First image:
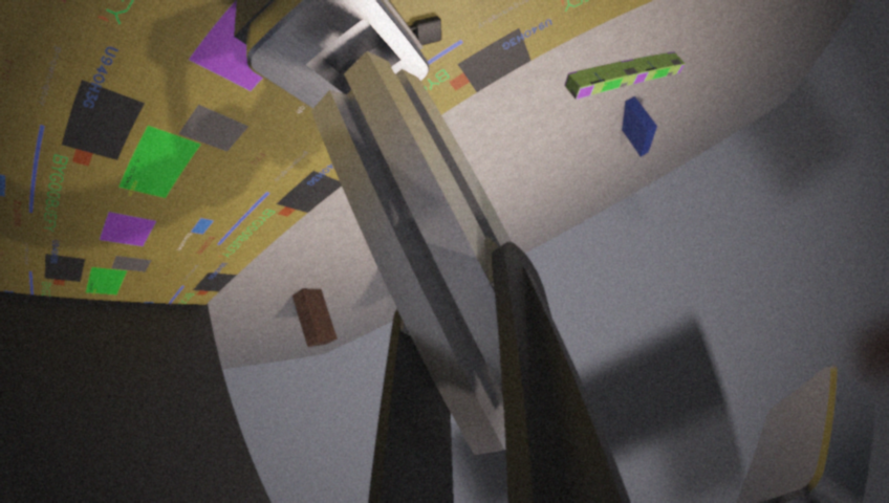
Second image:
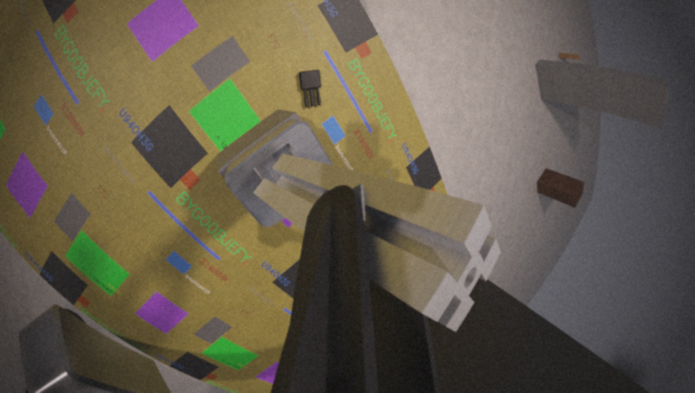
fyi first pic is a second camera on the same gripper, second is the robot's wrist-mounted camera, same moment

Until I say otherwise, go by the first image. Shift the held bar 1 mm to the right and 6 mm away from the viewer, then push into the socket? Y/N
No. Tilt the held bar's tail end 3° to the left and 9° toward the viewer, pivoting on its leading end. Turn it 13° clockwise, as seen from its tail end. Then make that move, and slide it straight in.

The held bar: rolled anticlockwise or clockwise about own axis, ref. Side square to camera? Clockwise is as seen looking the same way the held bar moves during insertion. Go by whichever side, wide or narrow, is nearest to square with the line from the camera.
Anticlockwise

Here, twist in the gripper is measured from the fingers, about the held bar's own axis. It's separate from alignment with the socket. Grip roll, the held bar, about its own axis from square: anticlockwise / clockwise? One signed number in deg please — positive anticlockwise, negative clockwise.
0
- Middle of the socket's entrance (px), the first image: (355, 61)
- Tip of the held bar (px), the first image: (366, 91)
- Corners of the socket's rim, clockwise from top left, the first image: (305, 64), (365, 18), (402, 60), (348, 98)
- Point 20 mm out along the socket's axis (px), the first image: (367, 89)
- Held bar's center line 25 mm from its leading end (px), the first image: (392, 144)
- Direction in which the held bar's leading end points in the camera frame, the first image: [-0.44, -0.89, 0.12]
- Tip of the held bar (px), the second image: (285, 186)
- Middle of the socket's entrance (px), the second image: (282, 171)
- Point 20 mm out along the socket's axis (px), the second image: (290, 179)
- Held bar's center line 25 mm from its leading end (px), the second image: (302, 195)
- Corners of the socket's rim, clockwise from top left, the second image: (253, 168), (288, 142), (310, 175), (278, 199)
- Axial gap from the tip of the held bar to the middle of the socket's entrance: 27 mm
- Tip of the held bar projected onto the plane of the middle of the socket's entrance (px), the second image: (276, 175)
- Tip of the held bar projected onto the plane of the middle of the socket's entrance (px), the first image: (350, 52)

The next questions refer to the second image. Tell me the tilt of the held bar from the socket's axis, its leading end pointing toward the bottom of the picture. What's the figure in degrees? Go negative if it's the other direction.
5
